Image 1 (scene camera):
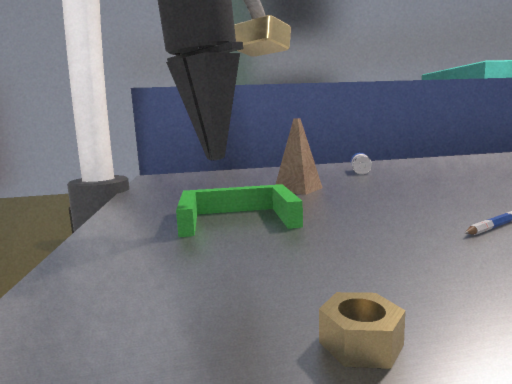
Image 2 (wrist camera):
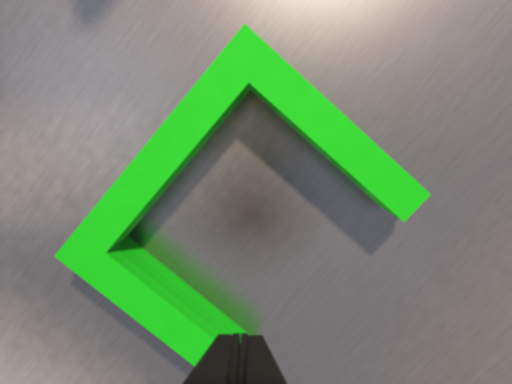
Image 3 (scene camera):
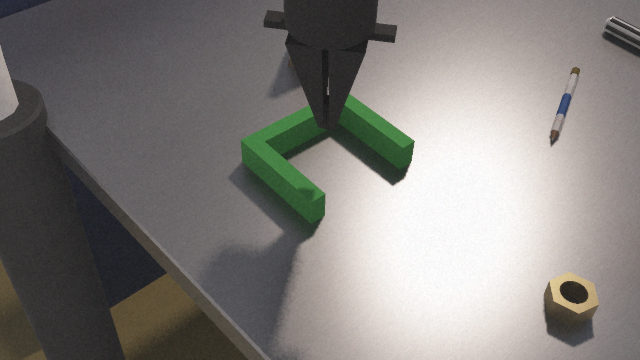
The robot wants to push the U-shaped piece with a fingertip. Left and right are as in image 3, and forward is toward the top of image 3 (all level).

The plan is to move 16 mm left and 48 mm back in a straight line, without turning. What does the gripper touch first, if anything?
Nothing
